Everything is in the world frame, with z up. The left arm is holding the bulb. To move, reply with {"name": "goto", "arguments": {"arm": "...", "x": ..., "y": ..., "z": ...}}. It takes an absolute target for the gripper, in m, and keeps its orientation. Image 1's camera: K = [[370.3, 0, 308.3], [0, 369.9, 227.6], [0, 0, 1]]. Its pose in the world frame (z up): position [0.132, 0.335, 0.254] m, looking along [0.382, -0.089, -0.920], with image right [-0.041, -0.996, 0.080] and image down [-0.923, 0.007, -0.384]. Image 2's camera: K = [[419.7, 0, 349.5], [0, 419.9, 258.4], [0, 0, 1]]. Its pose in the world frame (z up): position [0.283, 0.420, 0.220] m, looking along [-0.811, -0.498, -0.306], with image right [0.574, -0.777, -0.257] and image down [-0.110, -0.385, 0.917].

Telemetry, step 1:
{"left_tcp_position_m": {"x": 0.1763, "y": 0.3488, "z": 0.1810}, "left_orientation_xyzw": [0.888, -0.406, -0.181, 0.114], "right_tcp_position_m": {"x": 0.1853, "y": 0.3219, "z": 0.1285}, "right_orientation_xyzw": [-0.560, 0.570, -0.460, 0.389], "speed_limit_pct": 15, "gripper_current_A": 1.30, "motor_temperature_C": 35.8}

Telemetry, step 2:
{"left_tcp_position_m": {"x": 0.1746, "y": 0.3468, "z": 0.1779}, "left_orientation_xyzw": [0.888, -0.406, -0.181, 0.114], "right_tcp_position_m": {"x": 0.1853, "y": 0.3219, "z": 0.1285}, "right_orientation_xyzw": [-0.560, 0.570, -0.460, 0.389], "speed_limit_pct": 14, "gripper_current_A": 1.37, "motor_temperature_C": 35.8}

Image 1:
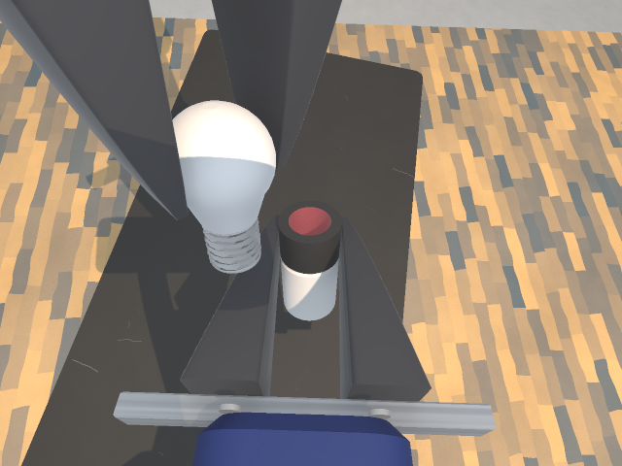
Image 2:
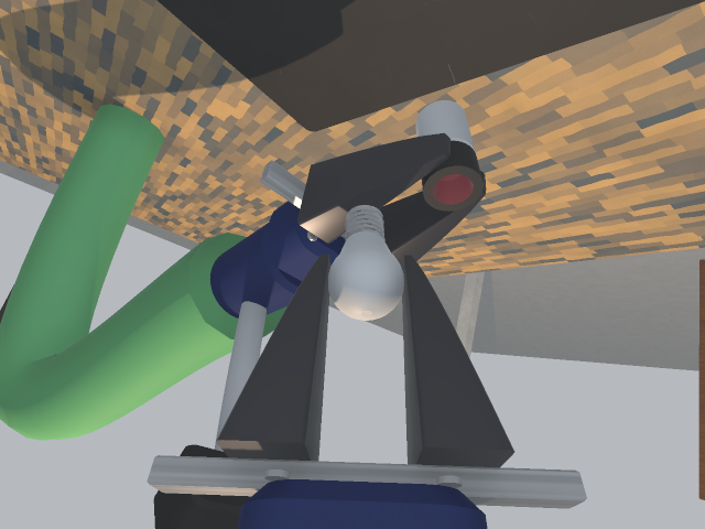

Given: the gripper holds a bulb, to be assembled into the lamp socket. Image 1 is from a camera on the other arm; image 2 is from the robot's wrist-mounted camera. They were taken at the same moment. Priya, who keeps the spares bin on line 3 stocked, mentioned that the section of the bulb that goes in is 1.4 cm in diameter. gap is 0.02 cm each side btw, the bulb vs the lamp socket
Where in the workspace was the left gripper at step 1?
{"x": 0.1763, "y": 0.3488, "z": 0.1810}
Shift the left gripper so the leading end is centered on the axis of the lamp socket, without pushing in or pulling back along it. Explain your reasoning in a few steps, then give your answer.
Now at {"x": 0.1746, "y": 0.3468, "z": 0.1779}
Move by {"x": 0.0227, "y": -0.0216, "z": -0.0091}
x: 0.1746 + 0.0227 = 0.1973
y: 0.3468 - 0.0216 = 0.3252
z: 0.1779 - 0.0091 = 0.1688
=> {"name": "goto", "arguments": {"arm": "left", "x": 0.1973, "y": 0.3252, "z": 0.1688}}
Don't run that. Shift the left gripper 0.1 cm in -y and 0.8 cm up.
{"name": "goto", "arguments": {"arm": "left", "x": 0.1746, "y": 0.3458, "z": 0.1859}}
